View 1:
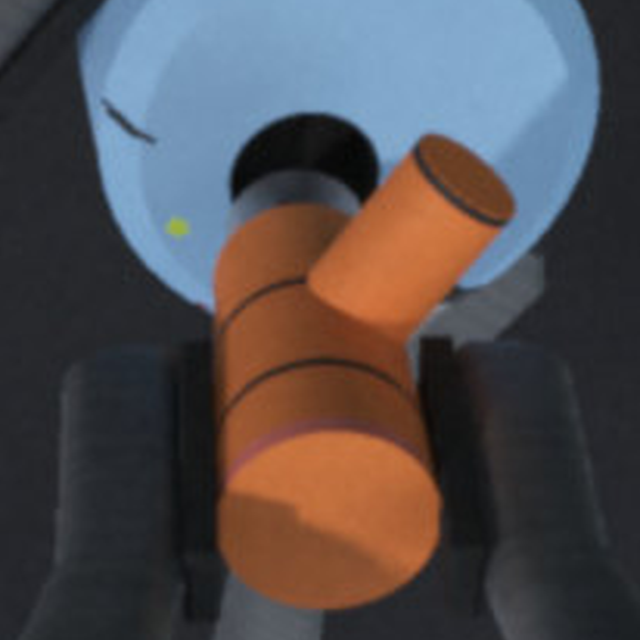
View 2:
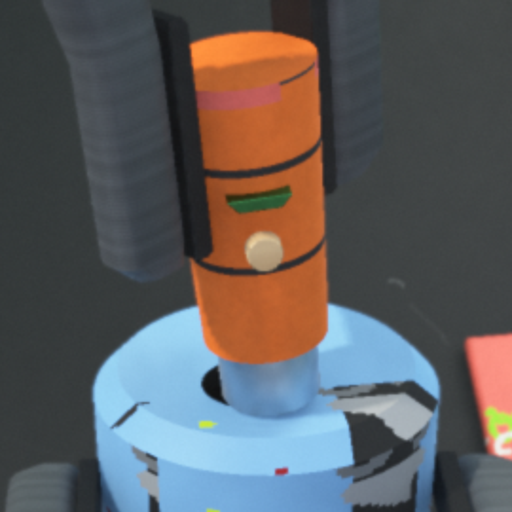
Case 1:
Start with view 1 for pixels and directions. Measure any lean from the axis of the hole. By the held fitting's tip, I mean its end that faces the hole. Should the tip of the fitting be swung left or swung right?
It should be swung left.
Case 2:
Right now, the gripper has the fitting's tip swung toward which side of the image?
Right
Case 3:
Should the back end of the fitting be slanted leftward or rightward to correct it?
It should be slanted rightward.
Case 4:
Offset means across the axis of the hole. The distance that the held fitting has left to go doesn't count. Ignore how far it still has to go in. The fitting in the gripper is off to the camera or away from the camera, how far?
Away from the camera, 2.8 mm.
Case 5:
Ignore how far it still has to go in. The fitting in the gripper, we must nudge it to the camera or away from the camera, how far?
To the camera, 2.8 mm.
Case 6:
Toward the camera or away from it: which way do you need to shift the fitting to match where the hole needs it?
Toward
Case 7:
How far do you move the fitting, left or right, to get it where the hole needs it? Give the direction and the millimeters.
1.5 mm right
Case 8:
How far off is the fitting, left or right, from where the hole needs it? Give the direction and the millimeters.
1.5 mm left
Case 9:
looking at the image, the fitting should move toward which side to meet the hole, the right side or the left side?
the right side
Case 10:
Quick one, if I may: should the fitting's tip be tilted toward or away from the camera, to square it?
Toward
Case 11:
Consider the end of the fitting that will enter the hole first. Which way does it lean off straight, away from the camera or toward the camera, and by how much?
Away from the camera, 2.6°
